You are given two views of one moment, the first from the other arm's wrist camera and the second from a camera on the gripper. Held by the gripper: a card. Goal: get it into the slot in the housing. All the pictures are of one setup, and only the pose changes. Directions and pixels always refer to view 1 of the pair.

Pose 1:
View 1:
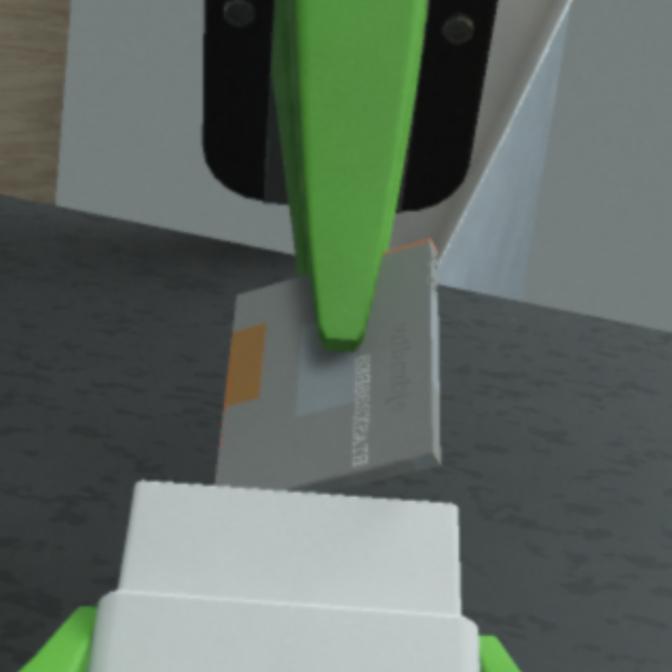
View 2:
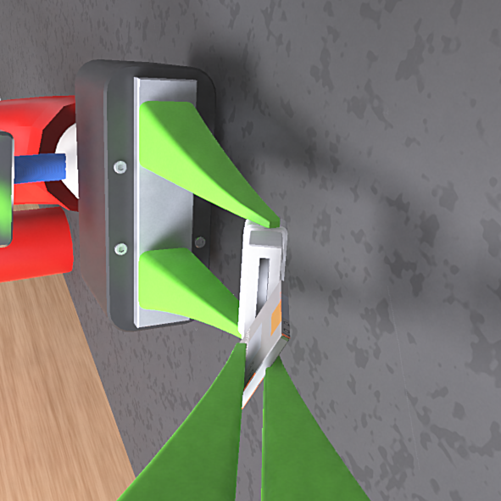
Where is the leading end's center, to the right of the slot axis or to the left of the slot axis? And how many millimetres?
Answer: 2.7 mm right
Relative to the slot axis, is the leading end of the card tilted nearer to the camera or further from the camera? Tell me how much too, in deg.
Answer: 1 degree further
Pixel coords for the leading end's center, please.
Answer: (323, 487)
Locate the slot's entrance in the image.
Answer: (294, 520)
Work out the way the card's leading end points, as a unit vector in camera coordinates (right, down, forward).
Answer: [-0.05, 0.74, -0.68]

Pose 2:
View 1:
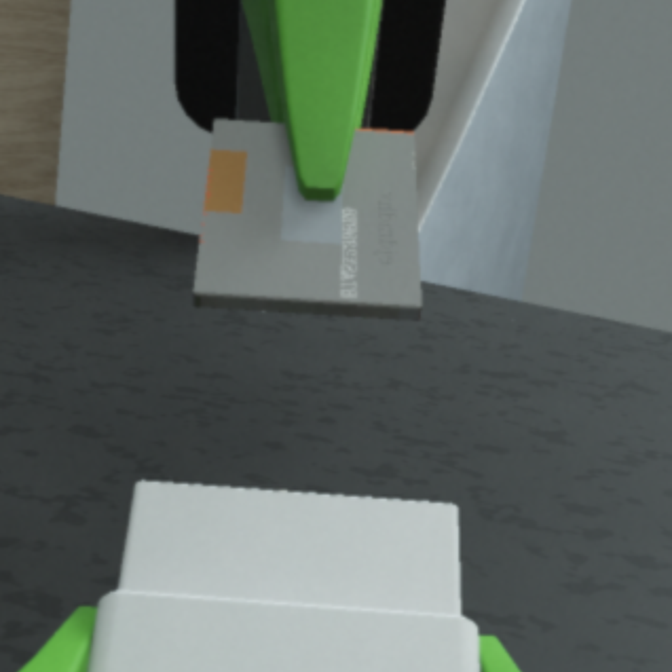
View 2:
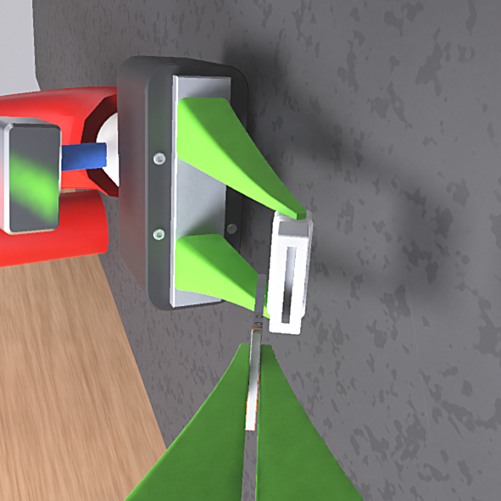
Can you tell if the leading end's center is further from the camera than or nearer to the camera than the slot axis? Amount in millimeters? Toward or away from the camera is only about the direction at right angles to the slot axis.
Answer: 7.1 mm nearer
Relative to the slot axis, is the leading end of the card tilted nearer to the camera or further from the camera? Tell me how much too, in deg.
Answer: 2 degrees nearer
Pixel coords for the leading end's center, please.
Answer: (307, 307)
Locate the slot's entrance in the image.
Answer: (294, 520)
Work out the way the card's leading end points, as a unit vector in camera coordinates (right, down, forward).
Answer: [-0.03, 0.71, -0.70]

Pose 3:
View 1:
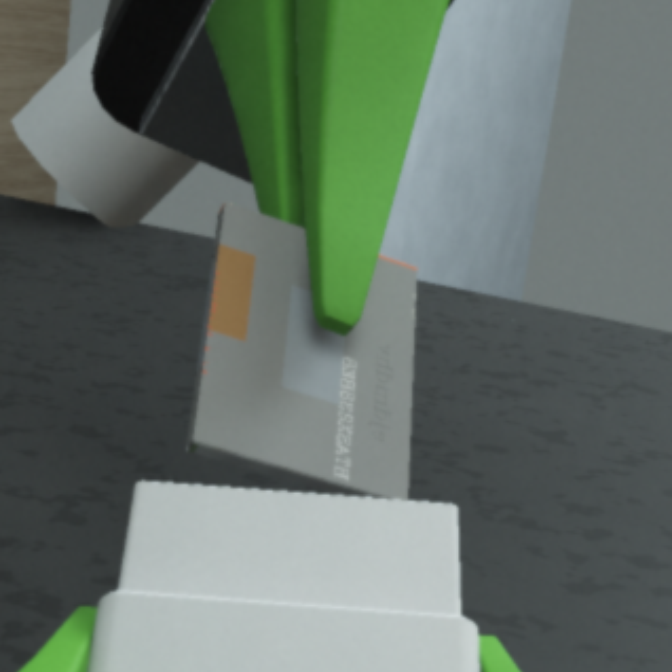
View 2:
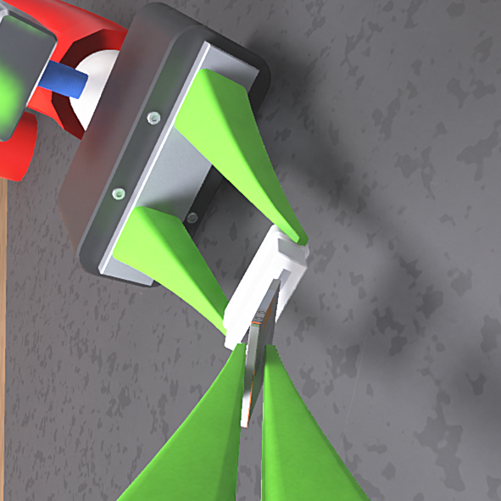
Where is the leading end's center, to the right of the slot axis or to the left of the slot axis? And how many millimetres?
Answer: 0.1 mm right
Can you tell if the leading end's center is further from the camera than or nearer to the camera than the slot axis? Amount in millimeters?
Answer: 1.9 mm further
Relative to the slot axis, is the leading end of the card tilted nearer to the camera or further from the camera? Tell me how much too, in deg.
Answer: 9 degrees further
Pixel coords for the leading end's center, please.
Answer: (298, 478)
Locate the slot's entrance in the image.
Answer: (294, 520)
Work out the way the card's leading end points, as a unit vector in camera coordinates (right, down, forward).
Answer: [-0.07, 0.83, -0.55]

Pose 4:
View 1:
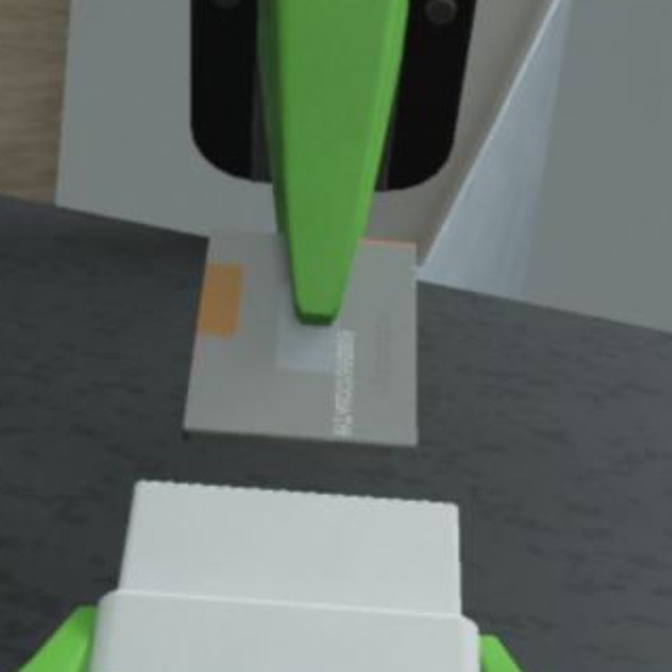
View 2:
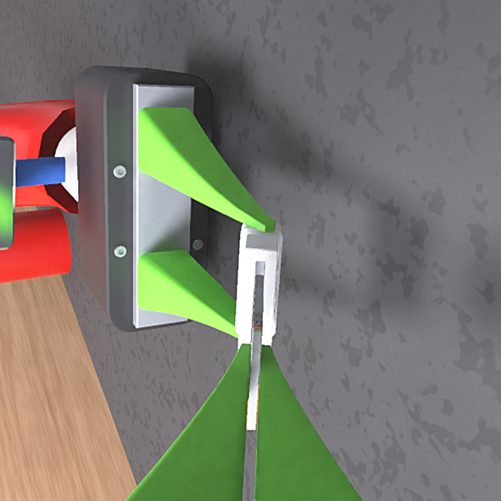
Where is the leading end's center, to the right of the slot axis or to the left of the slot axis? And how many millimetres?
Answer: 0.0 mm
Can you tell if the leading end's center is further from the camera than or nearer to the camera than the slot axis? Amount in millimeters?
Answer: 0.0 mm
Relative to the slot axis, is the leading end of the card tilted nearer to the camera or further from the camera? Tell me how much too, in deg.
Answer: 0 degrees
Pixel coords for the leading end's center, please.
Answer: (299, 444)
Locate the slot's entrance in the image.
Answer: (294, 520)
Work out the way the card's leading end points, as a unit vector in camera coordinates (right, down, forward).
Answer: [-0.05, 0.73, -0.68]

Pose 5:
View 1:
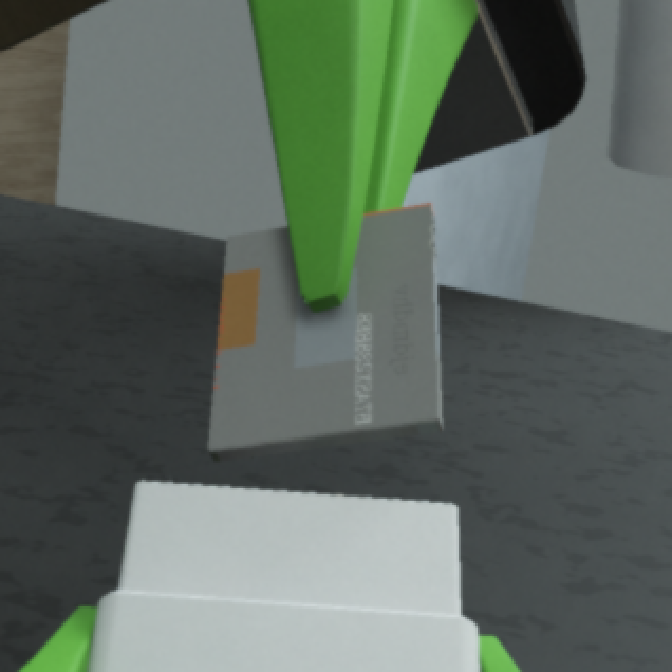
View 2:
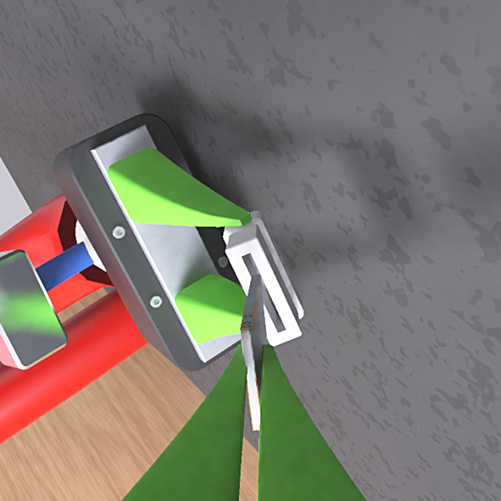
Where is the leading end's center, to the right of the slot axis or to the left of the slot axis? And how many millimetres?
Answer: 2.5 mm right
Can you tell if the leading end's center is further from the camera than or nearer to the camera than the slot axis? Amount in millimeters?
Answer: 1.9 mm nearer
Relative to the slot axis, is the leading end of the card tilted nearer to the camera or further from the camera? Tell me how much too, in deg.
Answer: 3 degrees further
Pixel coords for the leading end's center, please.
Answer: (323, 442)
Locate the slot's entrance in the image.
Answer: (294, 520)
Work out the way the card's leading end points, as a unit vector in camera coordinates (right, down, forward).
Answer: [-0.03, 0.77, -0.64]

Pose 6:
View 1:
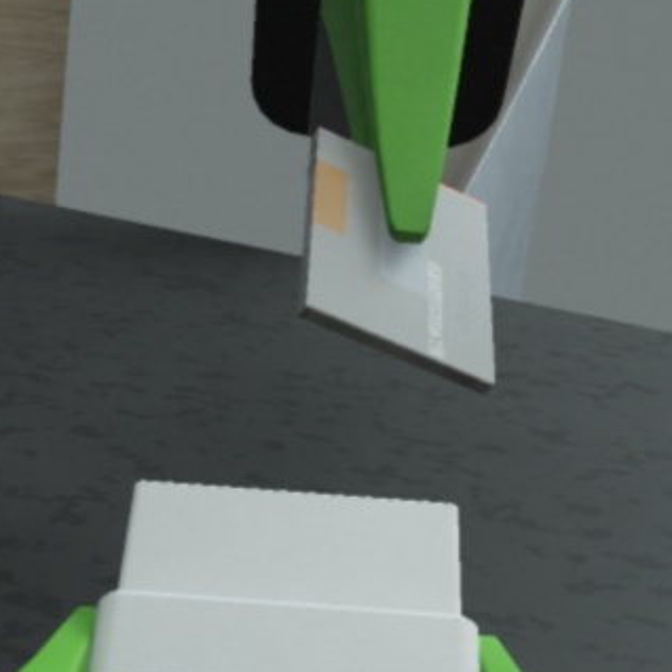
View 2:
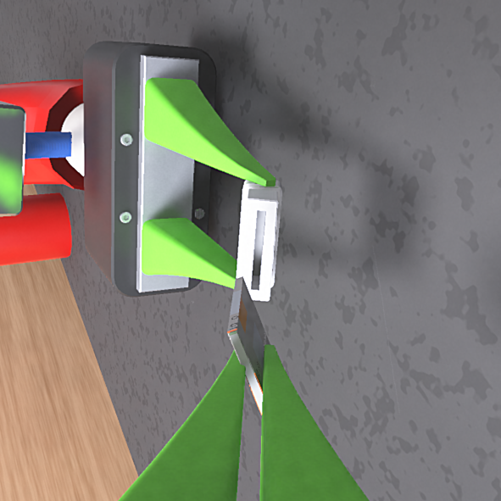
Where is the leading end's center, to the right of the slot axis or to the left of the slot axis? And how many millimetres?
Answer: 10.1 mm right
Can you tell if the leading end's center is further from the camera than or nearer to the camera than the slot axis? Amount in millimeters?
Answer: 1.1 mm further
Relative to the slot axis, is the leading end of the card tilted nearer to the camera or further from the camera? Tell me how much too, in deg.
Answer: 0 degrees
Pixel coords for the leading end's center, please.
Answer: (398, 352)
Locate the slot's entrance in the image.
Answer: (294, 520)
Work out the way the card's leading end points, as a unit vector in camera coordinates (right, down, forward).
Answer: [-0.05, 0.73, -0.68]
